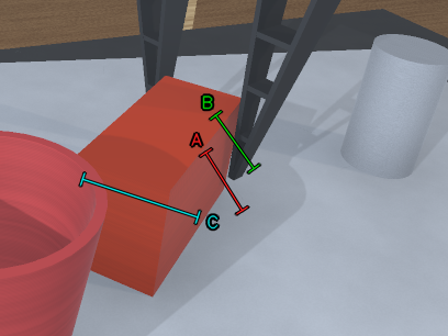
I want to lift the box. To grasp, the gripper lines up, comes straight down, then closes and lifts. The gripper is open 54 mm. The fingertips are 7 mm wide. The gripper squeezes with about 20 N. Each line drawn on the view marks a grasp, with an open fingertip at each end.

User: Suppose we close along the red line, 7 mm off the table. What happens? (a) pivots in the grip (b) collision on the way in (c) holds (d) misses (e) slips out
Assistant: e
